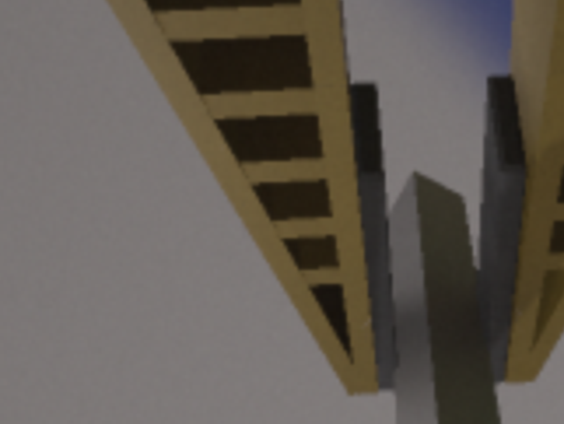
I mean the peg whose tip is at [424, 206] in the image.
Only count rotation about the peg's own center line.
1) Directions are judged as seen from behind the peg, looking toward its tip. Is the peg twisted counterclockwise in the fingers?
no
